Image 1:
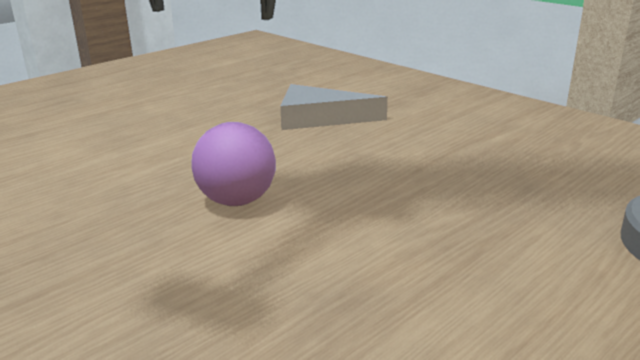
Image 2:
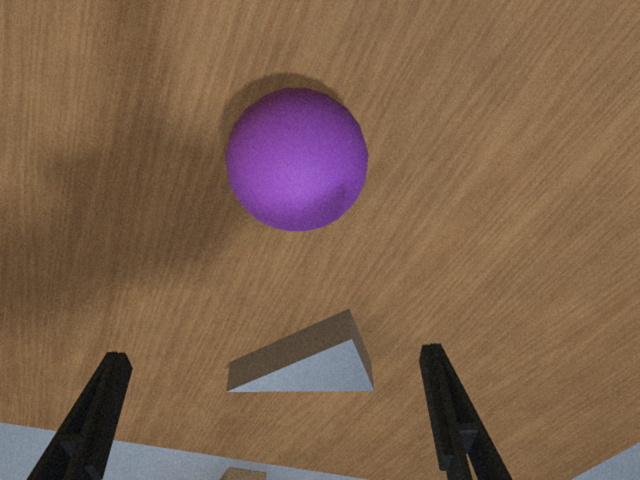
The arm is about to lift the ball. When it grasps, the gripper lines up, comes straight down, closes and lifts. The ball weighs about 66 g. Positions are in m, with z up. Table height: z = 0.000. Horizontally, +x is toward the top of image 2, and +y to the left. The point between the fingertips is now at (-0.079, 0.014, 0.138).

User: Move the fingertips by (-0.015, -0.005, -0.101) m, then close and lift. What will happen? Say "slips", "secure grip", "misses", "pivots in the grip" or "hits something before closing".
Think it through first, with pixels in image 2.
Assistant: Open fingertips: (211, 167) and (385, 163)
Their height above the table: 0.037 m
Way in: clear.
The fingers overlap it by 0.023 m from their tips.
Width at the pads: 0.056 m
Once gripped, the pads press on it about 10° from head-on.
Weight: about 66 g
Center of mass: (297, 161), 0.003 m horizontally from the middle of where it's gripped
The pads can hold that.
Answer: secure grip
